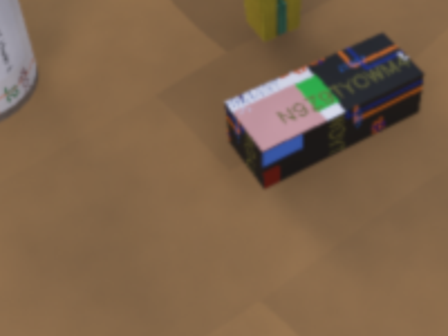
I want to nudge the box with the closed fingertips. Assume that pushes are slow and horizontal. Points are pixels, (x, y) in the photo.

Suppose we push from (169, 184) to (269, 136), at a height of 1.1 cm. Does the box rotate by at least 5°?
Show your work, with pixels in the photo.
In the photo, it goes mostly right.
The center of mass is at (326, 107).
The push's line passes through the center of mass.
Pushing right, through the center of mass, slides it with almost no turn.
Answer: No
